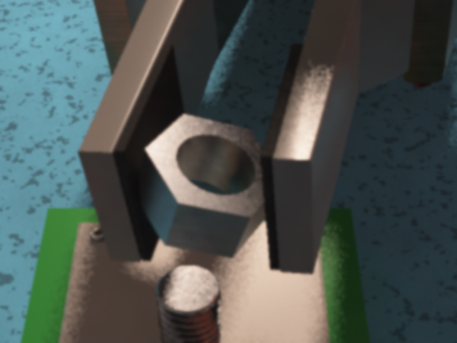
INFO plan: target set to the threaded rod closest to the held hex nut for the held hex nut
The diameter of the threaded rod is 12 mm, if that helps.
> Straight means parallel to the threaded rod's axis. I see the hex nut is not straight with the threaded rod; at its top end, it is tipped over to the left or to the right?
It is tipped to the right.
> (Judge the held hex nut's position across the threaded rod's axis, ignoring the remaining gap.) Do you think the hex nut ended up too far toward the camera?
No
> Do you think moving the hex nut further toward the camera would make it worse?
No
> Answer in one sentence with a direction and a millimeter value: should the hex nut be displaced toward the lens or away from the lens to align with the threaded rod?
It should be displaced 3 mm toward the lens.
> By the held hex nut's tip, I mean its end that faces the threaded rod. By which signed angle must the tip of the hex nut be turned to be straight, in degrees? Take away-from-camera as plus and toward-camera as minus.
-5°
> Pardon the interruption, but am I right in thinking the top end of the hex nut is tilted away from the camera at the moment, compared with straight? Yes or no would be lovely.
No
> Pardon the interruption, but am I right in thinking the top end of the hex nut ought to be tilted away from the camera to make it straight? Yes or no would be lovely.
Yes
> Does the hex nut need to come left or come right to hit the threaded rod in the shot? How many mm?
Left, 3 mm
